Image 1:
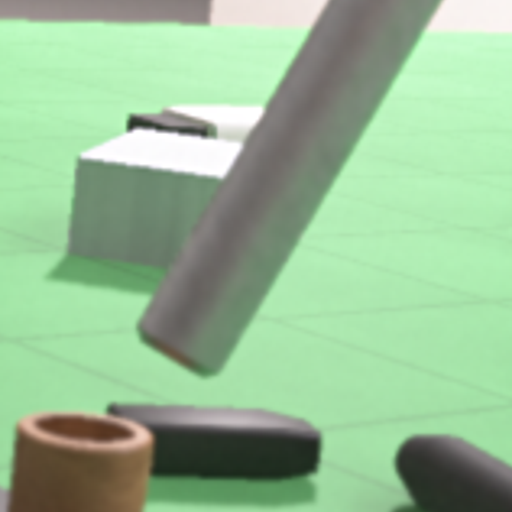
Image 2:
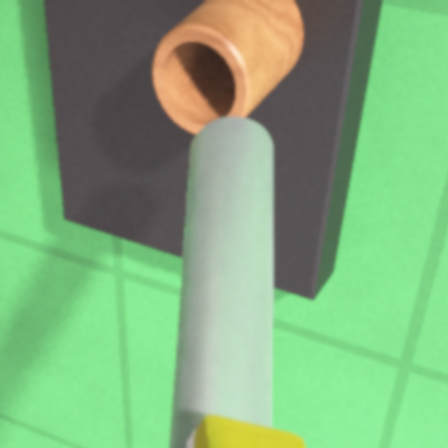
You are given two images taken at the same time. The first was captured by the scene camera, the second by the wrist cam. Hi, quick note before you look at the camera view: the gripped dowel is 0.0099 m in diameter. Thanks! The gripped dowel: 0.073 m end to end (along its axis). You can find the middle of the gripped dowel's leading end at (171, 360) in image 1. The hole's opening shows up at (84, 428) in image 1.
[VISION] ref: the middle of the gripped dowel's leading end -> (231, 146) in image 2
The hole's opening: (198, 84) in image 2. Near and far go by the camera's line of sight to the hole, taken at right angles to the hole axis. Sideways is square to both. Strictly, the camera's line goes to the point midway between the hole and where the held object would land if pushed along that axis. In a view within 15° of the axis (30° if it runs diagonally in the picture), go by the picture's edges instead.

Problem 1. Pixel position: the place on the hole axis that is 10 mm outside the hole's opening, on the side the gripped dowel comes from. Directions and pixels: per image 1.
(95, 331)

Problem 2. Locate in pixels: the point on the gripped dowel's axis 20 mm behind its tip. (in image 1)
(275, 186)

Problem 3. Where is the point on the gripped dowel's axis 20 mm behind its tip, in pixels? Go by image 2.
(227, 266)

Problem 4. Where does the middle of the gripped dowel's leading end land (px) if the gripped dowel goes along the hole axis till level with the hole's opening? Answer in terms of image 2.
(257, 118)

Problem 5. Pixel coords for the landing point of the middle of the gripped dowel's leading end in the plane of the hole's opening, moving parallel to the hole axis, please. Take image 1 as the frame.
(163, 428)

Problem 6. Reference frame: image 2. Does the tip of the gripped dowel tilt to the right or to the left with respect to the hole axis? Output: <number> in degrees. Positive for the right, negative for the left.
-24

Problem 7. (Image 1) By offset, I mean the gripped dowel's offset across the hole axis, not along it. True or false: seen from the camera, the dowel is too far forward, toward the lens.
False

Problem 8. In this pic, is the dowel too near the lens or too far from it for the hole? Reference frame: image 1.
Too far

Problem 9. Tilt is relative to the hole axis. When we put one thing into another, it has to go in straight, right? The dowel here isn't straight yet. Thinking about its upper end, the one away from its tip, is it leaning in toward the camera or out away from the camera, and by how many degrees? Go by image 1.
Out away from the camera, 11 degrees.

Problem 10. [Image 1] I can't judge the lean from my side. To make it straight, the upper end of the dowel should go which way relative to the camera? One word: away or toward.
toward
